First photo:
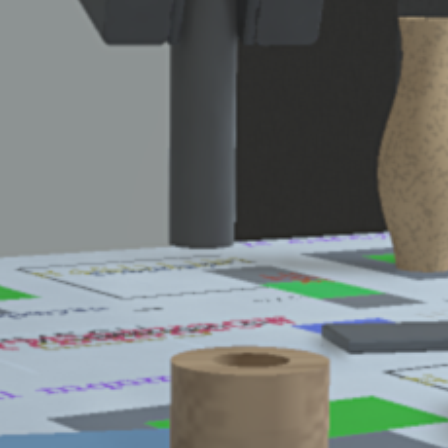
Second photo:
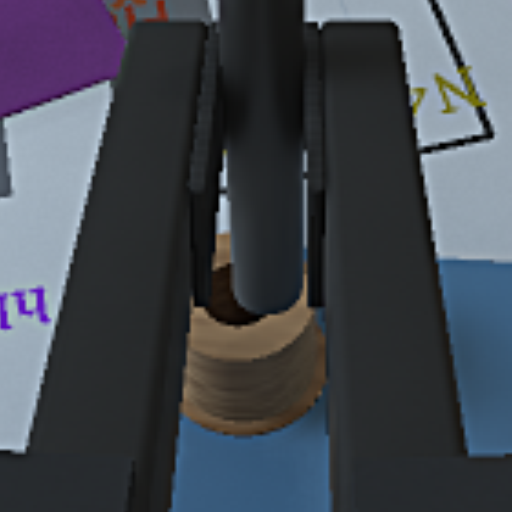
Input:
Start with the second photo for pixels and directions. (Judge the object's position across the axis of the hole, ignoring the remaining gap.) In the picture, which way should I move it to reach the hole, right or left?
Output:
left

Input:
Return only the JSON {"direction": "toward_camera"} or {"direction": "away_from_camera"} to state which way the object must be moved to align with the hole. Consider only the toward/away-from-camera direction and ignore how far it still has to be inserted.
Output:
{"direction": "away_from_camera"}

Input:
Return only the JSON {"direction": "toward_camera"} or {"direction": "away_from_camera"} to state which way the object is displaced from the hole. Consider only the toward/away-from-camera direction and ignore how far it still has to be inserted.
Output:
{"direction": "toward_camera"}

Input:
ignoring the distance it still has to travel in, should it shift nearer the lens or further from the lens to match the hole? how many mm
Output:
further from the lens, 9 mm

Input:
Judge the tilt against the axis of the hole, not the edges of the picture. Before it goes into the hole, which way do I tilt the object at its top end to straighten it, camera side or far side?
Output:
Camera side
